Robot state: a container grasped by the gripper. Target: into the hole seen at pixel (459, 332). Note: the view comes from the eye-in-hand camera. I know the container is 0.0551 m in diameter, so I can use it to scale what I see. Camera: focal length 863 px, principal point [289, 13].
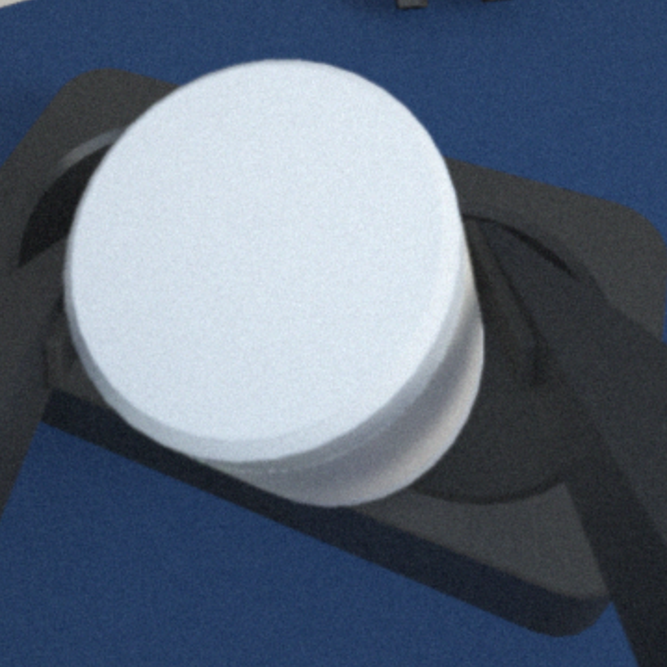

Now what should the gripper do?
Swing the container's tail end 9° right and 13° away from the camera, pivoting on its lower end. Move the container 24 mm right and 7 mm away from the camera. Then guide it straight in.
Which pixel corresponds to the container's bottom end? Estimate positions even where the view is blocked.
[333, 338]
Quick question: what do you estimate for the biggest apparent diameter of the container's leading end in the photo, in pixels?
286 px
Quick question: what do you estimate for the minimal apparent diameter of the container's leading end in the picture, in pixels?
267 px
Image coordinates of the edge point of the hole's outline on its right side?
[612, 348]
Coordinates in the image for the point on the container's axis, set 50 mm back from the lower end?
[263, 247]
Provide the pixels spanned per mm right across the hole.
5.3
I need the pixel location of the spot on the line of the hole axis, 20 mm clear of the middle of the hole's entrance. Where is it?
[468, 279]
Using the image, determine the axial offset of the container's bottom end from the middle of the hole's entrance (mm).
7 mm
